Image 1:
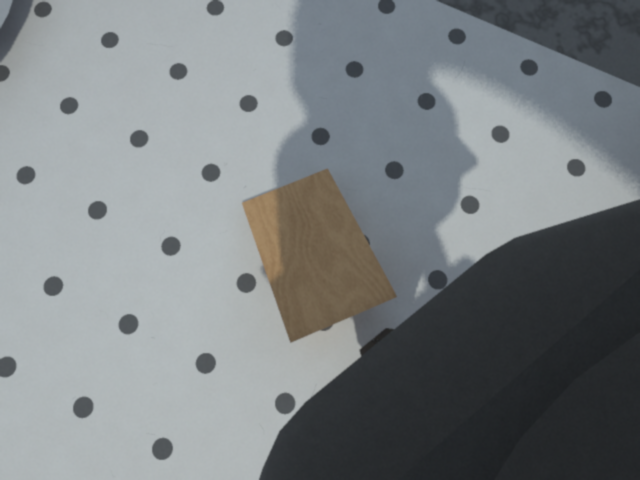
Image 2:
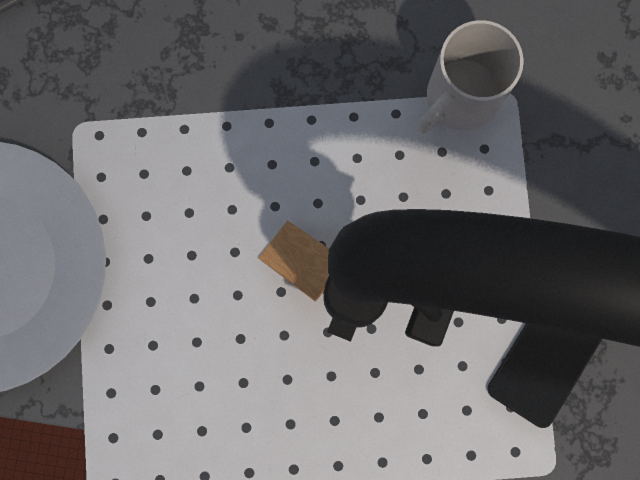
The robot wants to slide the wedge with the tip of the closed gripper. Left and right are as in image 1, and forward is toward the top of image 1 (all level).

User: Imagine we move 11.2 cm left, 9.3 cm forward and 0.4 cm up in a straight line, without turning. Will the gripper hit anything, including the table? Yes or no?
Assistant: Yes
